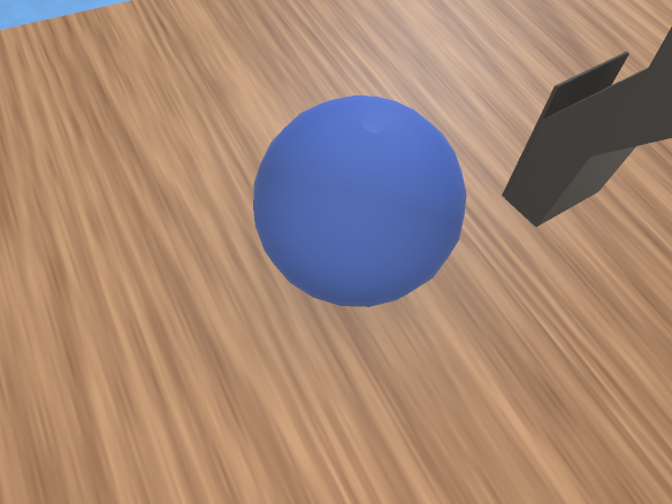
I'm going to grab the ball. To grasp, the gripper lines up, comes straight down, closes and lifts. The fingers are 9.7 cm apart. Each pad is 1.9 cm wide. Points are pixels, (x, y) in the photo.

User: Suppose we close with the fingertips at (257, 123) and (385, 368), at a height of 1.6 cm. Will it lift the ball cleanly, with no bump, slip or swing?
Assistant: Yes
